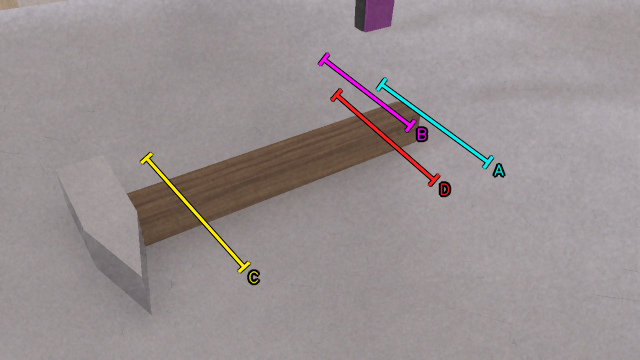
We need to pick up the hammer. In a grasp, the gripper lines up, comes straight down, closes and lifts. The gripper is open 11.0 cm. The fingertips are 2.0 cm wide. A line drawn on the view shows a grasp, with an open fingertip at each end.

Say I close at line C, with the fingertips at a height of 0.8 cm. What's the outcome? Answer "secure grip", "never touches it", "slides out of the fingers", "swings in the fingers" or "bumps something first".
secure grip
